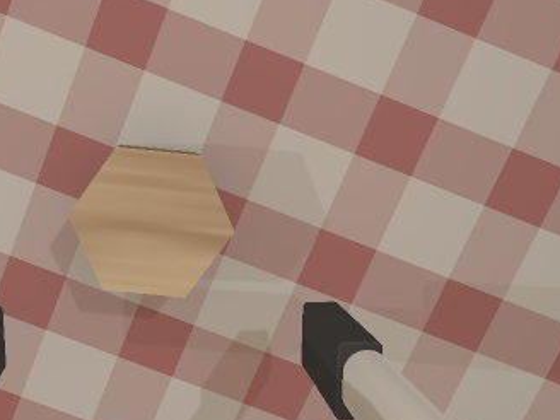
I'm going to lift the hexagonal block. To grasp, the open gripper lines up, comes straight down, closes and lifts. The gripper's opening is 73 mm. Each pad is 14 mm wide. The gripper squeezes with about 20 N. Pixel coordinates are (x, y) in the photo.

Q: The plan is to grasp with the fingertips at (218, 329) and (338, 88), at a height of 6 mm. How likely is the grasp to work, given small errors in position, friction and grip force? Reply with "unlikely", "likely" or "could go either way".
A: unlikely
